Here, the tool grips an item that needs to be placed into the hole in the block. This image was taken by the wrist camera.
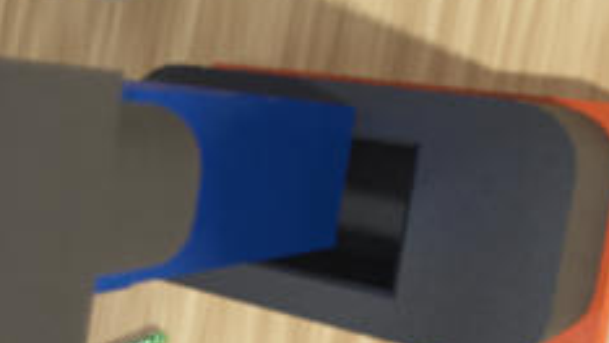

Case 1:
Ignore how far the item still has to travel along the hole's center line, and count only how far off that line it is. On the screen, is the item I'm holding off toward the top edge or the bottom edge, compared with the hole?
top
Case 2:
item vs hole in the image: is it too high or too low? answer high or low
high
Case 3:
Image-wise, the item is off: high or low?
High
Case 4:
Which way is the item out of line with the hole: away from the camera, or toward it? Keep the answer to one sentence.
It is out of line away from the camera.
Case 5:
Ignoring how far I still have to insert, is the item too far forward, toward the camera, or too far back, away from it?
It's too far back.
